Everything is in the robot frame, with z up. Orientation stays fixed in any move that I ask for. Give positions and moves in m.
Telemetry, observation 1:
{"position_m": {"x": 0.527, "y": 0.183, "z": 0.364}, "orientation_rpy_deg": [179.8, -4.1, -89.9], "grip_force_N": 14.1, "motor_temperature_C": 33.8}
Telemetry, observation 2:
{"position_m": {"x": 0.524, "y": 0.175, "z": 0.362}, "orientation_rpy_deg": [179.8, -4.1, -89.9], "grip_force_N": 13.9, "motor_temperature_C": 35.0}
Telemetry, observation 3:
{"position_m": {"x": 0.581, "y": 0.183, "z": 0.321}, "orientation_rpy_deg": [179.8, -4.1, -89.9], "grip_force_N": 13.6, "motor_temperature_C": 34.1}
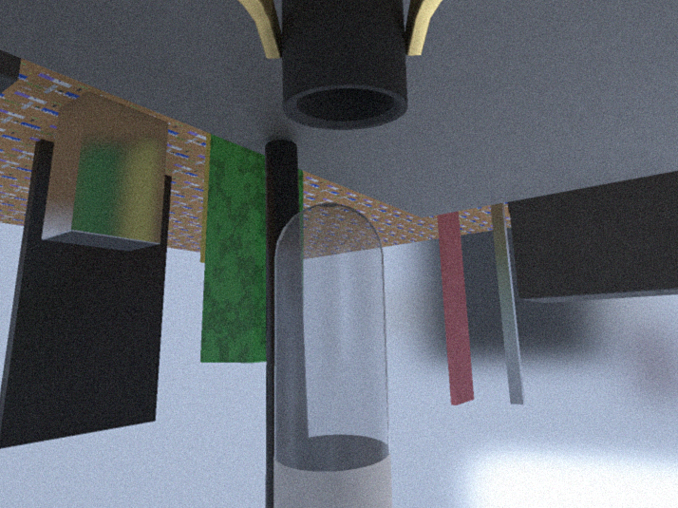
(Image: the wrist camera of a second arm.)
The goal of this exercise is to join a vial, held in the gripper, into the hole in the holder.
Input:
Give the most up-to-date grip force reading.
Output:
13.6 N

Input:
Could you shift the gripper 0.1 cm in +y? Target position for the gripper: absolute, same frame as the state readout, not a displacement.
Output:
{"x": 0.581, "y": 0.184, "z": 0.321}
